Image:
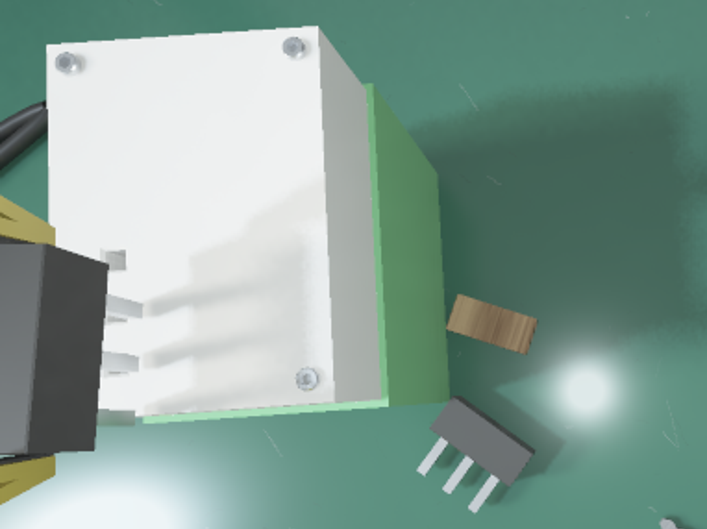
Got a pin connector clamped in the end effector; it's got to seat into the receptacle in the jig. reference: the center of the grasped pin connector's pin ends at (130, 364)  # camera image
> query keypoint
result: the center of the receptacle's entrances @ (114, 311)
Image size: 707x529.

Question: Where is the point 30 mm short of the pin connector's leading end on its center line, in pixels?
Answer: (4, 347)

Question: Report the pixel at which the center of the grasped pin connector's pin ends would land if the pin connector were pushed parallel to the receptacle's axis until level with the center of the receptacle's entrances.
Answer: (139, 364)

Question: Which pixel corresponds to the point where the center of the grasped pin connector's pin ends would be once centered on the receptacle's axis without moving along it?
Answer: (105, 309)

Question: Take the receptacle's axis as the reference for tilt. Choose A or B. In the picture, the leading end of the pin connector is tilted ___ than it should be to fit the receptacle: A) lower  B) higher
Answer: A

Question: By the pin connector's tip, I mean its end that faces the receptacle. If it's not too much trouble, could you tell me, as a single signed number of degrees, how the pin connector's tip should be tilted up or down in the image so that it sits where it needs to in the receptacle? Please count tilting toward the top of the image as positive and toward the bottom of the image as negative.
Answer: +3°

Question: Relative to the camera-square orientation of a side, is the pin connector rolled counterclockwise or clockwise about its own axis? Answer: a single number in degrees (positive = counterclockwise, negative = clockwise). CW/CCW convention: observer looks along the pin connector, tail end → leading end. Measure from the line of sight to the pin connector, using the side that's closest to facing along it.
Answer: 8

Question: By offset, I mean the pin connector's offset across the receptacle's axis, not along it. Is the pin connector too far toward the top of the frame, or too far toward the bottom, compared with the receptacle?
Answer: Too far toward the bottom

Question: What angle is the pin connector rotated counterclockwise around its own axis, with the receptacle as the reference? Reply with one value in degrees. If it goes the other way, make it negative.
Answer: -3

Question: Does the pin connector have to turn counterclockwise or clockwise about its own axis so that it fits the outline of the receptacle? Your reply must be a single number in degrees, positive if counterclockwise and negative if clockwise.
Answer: 3

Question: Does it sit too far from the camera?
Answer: No.

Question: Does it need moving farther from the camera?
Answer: Yes.
